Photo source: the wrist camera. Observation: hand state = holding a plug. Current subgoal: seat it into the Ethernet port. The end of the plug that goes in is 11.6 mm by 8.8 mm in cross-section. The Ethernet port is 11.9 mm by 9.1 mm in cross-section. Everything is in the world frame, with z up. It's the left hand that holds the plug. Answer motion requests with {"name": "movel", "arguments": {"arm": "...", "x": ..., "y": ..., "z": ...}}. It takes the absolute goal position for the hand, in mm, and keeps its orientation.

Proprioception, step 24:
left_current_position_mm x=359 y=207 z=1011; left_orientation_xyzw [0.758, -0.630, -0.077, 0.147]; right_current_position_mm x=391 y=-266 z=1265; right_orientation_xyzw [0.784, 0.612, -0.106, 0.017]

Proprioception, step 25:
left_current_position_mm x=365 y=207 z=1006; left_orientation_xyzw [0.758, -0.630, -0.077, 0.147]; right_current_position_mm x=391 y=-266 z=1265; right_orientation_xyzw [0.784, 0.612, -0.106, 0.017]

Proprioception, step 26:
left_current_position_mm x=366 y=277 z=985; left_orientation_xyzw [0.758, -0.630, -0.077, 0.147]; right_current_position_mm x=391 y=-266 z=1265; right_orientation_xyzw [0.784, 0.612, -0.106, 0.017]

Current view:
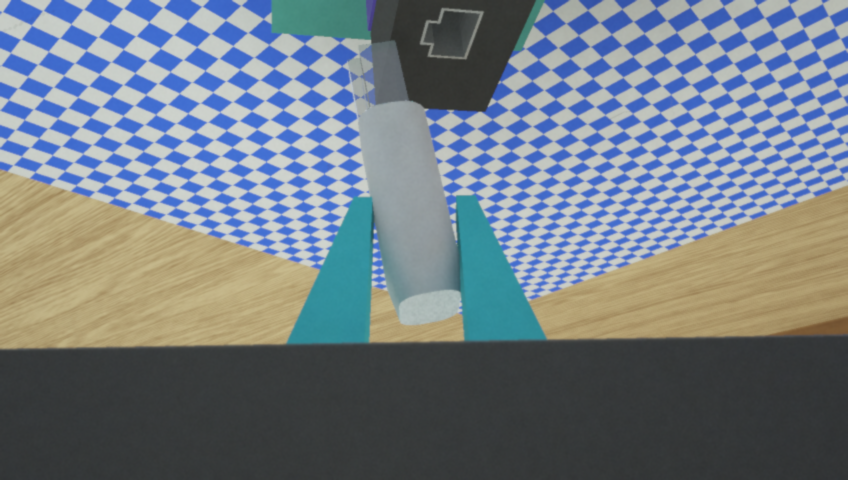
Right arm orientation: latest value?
[0.784, 0.612, -0.106, 0.017]
